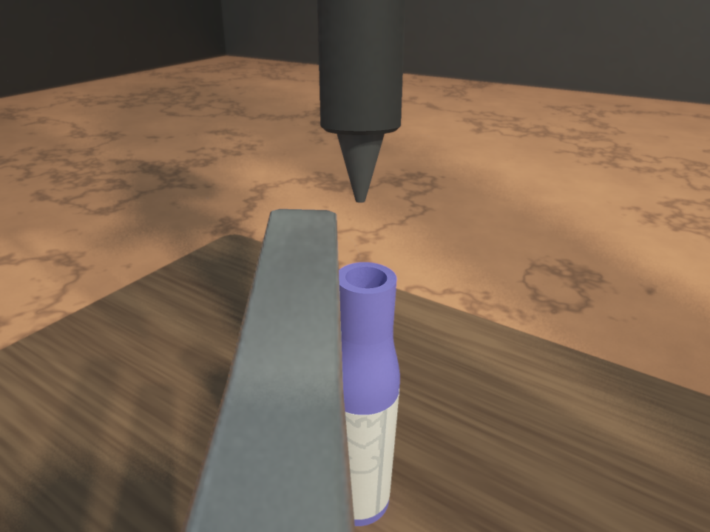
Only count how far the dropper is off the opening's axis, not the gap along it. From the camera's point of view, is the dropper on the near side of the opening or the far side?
The near side.
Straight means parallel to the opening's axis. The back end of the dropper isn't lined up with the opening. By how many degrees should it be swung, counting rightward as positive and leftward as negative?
+2°
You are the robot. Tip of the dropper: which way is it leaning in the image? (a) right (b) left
a
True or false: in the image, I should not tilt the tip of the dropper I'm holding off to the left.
False
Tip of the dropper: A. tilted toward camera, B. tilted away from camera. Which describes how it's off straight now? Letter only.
A
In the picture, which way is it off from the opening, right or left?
left
